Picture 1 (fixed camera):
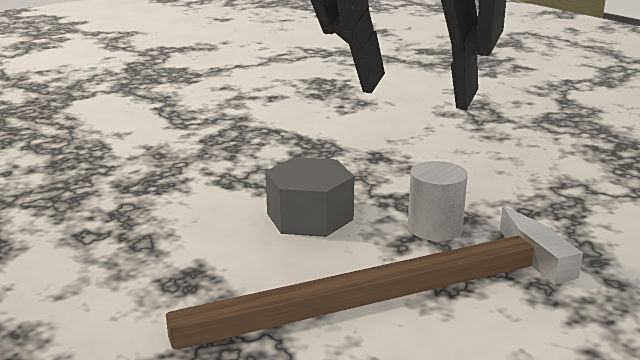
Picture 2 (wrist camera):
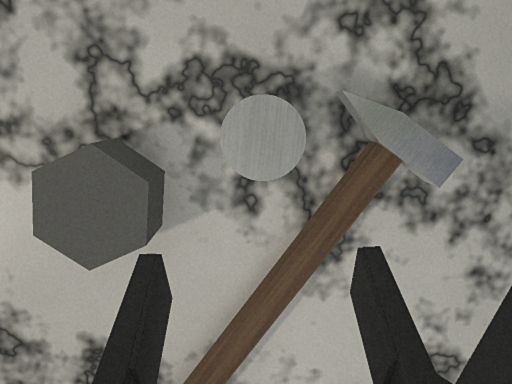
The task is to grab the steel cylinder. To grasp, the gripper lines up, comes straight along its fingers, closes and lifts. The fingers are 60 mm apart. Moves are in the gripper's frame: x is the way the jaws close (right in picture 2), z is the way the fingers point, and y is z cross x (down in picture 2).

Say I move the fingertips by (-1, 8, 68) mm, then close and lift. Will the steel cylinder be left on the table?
Yes

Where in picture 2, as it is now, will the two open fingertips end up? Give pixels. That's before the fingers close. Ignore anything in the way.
(192, 176) and (319, 172)
